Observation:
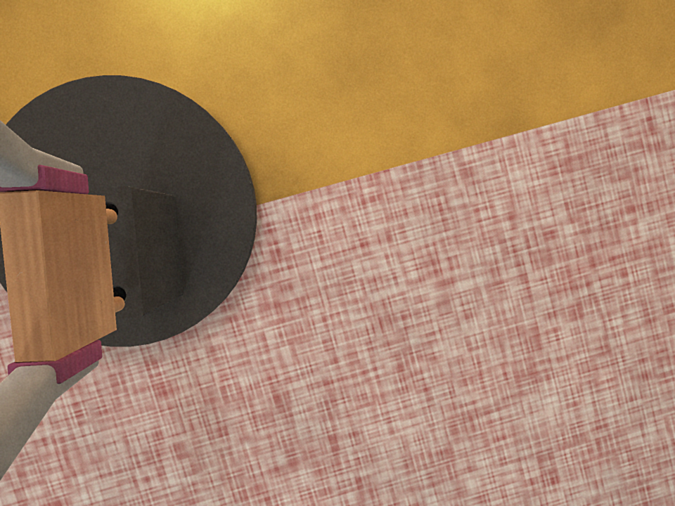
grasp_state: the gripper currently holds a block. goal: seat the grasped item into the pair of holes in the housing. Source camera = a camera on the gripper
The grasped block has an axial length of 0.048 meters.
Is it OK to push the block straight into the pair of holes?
No. Tilt the block's tail end 3 degrees toward the camera, pivoting on its leading end. Move the block 2.6 mm up in the image and 3.1 mm away from the camera. Then slide it straight in.
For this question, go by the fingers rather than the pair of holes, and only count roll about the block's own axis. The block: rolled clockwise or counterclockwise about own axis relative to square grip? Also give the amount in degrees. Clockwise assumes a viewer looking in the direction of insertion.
0 degrees
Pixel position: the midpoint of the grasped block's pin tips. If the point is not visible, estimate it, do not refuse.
(114, 260)
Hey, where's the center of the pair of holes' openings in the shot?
(112, 253)
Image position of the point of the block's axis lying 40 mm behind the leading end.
(45, 274)
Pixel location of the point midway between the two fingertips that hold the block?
(72, 268)
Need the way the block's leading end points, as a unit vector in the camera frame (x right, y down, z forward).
[0.00, -0.08, 1.00]
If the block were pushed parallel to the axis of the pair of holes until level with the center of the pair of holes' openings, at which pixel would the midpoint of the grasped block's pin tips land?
(121, 259)
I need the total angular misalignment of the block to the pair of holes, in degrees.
3 degrees
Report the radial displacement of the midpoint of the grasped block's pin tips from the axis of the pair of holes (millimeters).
4.0 mm
